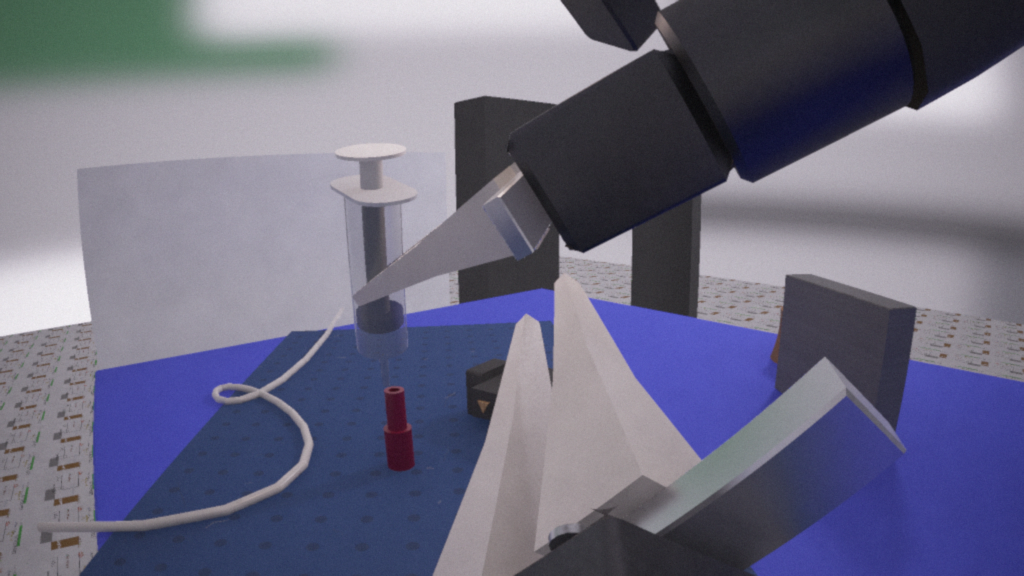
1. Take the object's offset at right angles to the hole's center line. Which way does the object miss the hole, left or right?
left
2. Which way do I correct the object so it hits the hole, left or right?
right
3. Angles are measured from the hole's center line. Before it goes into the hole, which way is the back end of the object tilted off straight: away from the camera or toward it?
The back end is tilted 15° toward the camera.
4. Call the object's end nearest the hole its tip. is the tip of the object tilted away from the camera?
yes
